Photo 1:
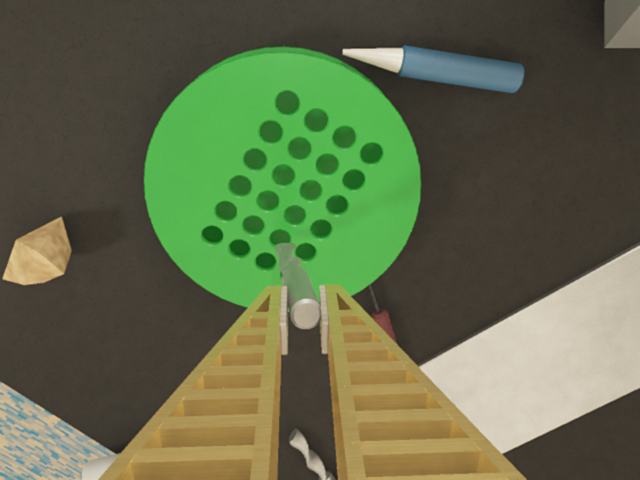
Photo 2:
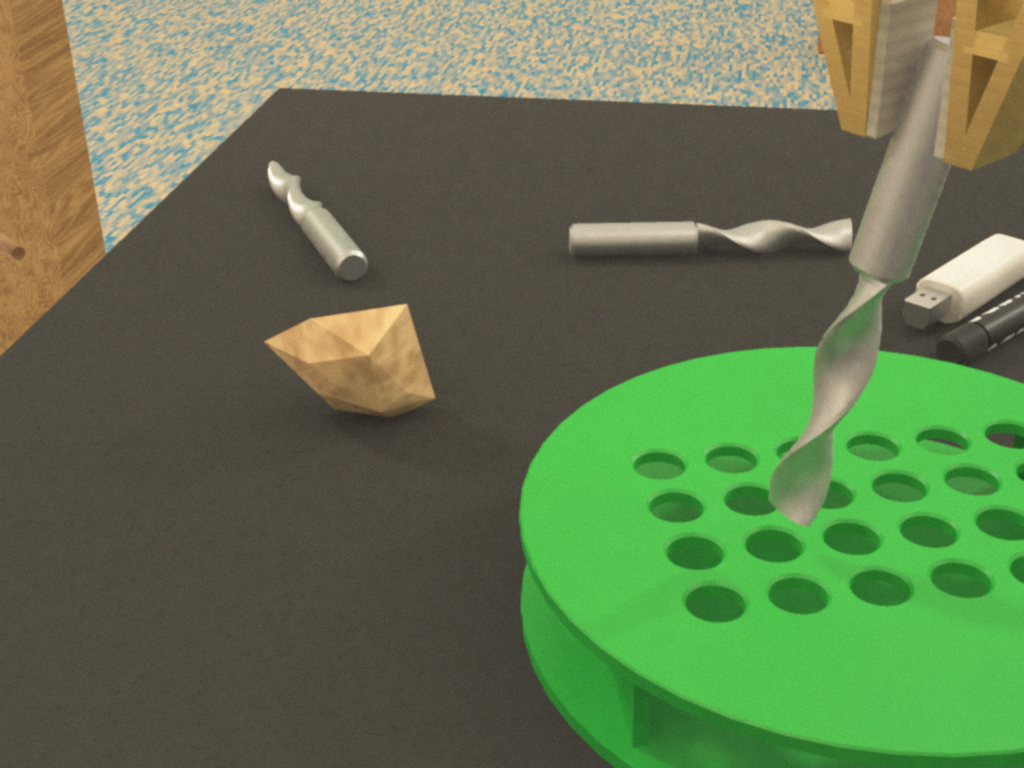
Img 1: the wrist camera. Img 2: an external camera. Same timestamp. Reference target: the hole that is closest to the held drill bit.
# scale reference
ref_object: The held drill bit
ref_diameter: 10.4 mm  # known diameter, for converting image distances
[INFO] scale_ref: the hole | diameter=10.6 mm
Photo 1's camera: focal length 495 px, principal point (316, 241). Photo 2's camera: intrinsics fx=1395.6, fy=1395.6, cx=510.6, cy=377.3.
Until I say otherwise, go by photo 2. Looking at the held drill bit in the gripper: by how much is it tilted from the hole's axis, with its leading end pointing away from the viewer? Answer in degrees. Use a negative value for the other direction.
-6

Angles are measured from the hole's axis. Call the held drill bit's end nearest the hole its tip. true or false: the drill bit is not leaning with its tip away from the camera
true

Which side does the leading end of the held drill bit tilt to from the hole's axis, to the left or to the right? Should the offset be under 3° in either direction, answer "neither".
Left

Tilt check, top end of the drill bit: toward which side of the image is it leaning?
Right

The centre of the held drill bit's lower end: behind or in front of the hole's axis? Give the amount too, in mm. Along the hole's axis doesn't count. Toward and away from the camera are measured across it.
1.8 mm in front

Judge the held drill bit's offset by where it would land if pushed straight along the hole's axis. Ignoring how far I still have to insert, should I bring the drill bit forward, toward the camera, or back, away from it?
I should bring it back.

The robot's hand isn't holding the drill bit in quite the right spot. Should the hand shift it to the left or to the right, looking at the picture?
It should shift it to the left.

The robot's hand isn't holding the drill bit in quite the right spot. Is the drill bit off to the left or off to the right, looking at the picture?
It's off to the right.
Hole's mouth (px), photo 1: (280, 239)
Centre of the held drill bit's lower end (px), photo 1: (285, 247)
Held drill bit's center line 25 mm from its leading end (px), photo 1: (289, 261)
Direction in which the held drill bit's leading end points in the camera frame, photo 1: [-0.14, -0.24, 0.96]
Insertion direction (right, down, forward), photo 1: [-0.04, -0.45, 0.89]
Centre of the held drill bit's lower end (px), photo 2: (789, 511)
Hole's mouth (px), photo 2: (773, 543)
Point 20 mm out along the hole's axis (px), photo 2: (782, 453)
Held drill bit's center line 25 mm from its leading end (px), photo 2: (833, 391)
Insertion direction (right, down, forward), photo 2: [0.02, 0.87, 0.49]
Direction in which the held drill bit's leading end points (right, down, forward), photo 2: [-0.22, 0.88, 0.43]
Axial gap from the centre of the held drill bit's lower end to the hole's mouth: 8.8 mm
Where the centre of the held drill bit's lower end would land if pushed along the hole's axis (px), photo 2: (785, 550)
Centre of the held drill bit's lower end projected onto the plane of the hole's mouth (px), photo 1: (285, 239)

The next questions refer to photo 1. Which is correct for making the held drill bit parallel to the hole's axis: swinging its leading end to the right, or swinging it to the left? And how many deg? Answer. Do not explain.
5° right

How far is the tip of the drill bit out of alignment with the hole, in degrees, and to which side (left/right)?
5 degrees, left
